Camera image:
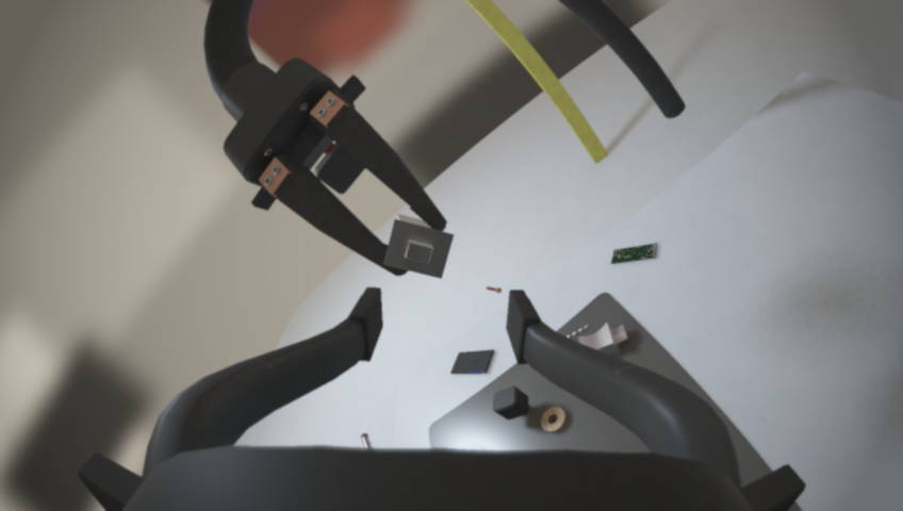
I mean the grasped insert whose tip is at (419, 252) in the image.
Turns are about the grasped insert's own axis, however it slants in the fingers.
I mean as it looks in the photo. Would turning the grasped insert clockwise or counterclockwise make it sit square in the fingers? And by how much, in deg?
clockwise, 26°
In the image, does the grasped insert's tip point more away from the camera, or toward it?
toward
